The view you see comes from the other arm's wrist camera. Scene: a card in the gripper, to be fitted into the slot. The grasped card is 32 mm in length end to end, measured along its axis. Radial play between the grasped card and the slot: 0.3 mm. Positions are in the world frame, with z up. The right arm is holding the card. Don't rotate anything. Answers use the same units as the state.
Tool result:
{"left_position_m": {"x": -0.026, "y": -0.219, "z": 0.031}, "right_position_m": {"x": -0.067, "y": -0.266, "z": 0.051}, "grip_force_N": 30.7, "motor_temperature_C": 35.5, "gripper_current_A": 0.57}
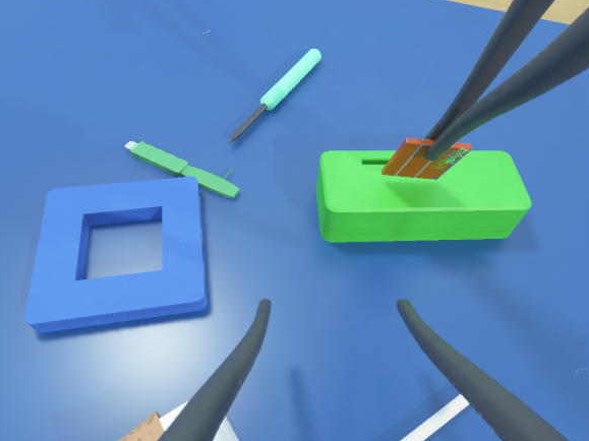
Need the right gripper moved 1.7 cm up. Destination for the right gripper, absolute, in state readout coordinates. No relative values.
{"x": -0.067, "y": -0.266, "z": 0.068}

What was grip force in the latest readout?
30.7 N

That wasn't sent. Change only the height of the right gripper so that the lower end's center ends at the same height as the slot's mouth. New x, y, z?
{"x": -0.067, "y": -0.266, "z": 0.047}
